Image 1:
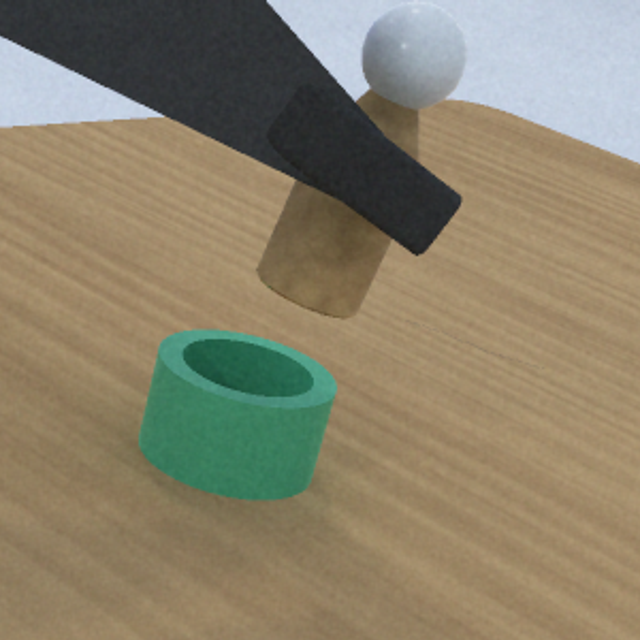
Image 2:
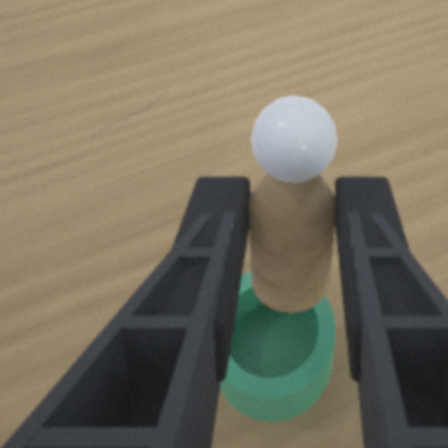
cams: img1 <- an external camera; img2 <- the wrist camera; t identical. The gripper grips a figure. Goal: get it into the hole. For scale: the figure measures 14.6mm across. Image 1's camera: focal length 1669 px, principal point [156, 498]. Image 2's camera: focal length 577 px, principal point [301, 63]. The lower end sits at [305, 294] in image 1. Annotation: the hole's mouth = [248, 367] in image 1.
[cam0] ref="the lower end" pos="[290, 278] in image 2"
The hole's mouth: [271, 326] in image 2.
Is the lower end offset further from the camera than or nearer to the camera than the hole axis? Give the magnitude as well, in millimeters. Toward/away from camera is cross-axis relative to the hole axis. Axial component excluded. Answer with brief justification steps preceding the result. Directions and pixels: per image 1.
Image 1: lower end at [305, 294], hole at [248, 367]
Image 2: lower end at [290, 278], hole at [271, 326]
Let g be the gap along the axis, d the offset away from image 1's camera, and s the offset to the right in image 1
s ≈ 5.0 mm
In image 1 it looks 11.2 mm out along the axis: 0.93 g + 0.37 d = 11.2
In image 2 it looks 4.3 mm across the axis (right is positive): -0.8 d + 0.6 s = 4.3
Solving: g = 12.7 mm, d = -1.6 mm
Answer: nearer, 1.6 mm
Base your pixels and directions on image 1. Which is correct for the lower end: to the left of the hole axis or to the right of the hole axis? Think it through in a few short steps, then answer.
Lower end at [305, 294], hole at [248, 367]
Gap along the axis ≈ 12.6 mm
Pushed straight in, it lands at [282, 380]
Its miss has a component of 36.7 px to the right
Scale that way ≈ 7.37 px/mm
Offset = 36.7 / 7.37 = 5.0 mm
Answer: right
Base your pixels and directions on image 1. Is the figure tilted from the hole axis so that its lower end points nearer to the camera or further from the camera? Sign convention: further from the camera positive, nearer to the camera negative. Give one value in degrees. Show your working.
If it were straight, the figure would be seen about 71° from end-on
It's seen about 76° from end-on
Its top leans 76 - 71 = 5° further from the camera, so its lower end points nearer to the camera
Answer: -5
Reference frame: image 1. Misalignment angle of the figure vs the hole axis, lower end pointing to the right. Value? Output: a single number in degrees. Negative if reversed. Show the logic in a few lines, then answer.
Lower end at [305, 294]
30 mm back along its center line: [403, 80]
If it were straight, that would be at [364, 70]
The difference has a component of 40.1 px to the right
At about 8.05 px/mm, that's 40.1 / 8.05 = 5.0 mm
Its top leans asin(5.0 / 30) = 10° that way, so its lower end points to the left
Answer: -10
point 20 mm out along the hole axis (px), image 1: [283, 228]
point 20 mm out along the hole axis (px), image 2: [267, 277]
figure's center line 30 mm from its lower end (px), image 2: [293, 154]
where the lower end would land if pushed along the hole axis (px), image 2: [291, 309]
